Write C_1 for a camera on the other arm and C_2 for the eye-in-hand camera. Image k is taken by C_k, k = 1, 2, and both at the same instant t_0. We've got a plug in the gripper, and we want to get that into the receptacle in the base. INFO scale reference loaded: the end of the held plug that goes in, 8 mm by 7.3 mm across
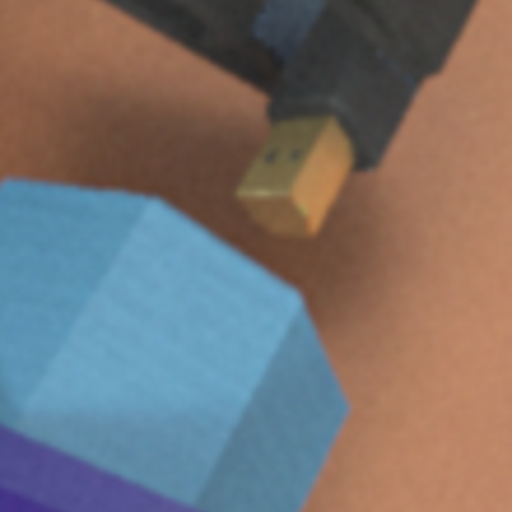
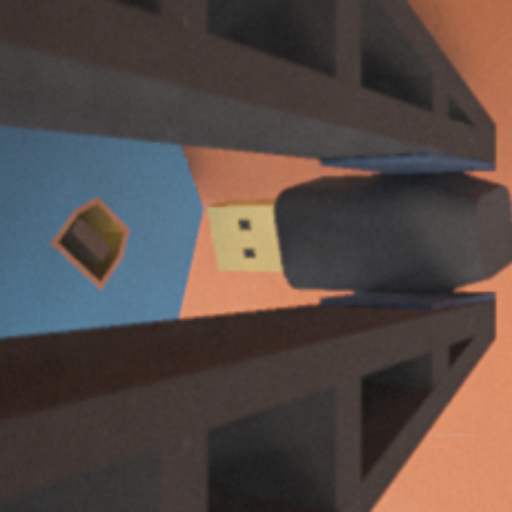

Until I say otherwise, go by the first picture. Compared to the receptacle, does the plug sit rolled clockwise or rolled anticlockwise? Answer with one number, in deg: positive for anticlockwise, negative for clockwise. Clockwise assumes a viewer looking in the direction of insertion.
-36

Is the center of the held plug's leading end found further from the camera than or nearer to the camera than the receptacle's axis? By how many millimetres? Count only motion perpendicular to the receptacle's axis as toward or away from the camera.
3 mm further
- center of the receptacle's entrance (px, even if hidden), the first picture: (181, 320)
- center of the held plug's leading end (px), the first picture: (278, 215)
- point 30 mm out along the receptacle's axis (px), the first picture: (296, 120)
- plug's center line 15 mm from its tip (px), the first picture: (330, 121)
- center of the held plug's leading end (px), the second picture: (231, 231)
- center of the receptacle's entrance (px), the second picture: (95, 239)
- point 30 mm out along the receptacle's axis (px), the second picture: (274, 241)
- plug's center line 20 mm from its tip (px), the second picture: (364, 231)
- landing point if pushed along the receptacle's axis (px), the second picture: (122, 231)
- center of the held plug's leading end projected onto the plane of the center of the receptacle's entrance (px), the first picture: (204, 347)

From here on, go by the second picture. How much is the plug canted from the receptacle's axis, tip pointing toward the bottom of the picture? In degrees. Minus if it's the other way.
0

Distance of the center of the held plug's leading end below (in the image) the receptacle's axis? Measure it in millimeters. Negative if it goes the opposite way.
-1

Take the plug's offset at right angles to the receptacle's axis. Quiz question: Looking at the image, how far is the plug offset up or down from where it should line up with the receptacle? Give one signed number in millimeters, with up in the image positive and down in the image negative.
+1 mm
